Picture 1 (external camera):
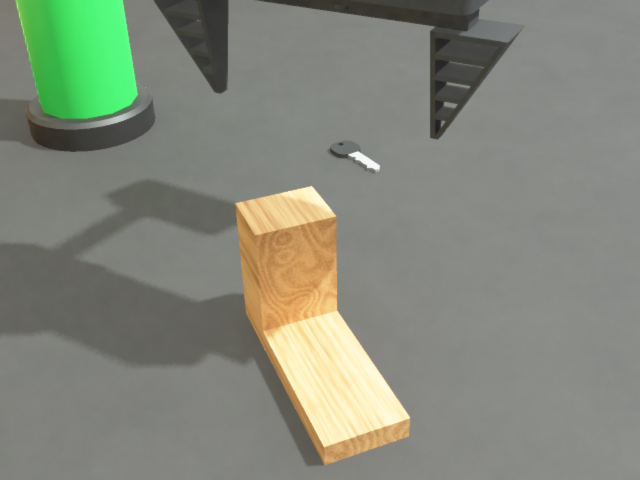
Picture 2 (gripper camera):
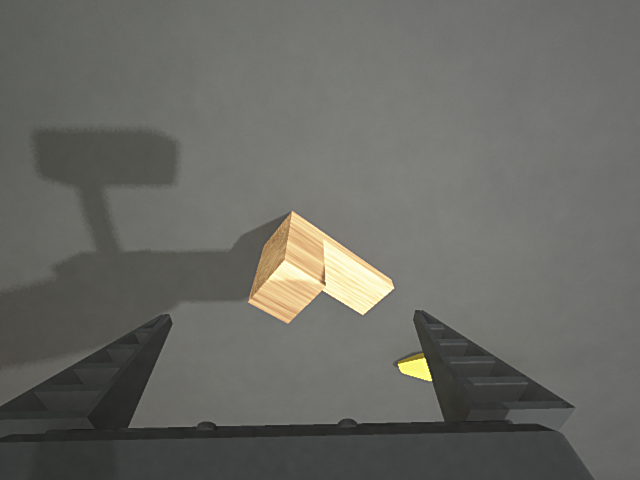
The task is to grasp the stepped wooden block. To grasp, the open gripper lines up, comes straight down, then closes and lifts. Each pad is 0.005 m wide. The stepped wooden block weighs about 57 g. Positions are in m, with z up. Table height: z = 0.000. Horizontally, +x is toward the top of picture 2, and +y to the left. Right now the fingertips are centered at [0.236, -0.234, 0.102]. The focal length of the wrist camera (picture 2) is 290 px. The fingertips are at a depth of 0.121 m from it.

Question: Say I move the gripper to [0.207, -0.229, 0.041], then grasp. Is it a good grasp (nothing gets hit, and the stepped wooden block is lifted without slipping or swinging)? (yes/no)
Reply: yes

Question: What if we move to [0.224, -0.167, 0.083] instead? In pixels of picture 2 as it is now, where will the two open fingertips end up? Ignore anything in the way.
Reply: [55, 308] and [262, 305]

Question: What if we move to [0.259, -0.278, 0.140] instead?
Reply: [255, 357] and [630, 351]

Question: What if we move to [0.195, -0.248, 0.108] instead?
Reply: [217, 392] and [432, 388]

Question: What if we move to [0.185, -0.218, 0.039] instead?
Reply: [205, 306] and [352, 303]

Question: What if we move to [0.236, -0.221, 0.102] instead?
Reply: [140, 319] and [383, 315]

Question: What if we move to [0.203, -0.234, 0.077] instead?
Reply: [206, 328] and [390, 325]

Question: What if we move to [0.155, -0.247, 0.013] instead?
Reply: [259, 310] and [381, 308]

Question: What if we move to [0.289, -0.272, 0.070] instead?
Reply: [262, 169] and [499, 167]
